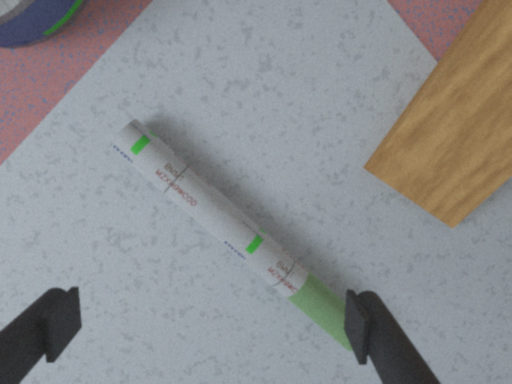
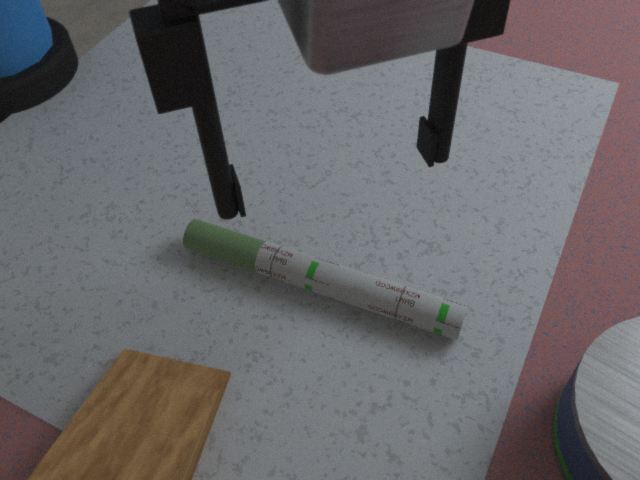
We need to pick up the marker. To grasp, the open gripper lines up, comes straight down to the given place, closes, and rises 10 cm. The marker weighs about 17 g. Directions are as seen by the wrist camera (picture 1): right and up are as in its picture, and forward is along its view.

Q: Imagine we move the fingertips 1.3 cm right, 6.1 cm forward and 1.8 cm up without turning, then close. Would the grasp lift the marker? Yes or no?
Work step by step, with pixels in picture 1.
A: Open fingertips: [172, 226] and [343, 228]
Their height above the table: 0.6 cm
Way in: clear.
The fingers overlap it by 1.1 cm from their tips.
Width at the pads: 3.3 cm
Once gripped, the pads press on it head-on.
Weight: about 17 g
Center of mass: [248, 240], 0.8 cm horizontally from the middle of where it's gripped
The pads can hold that.
Answer: Yes
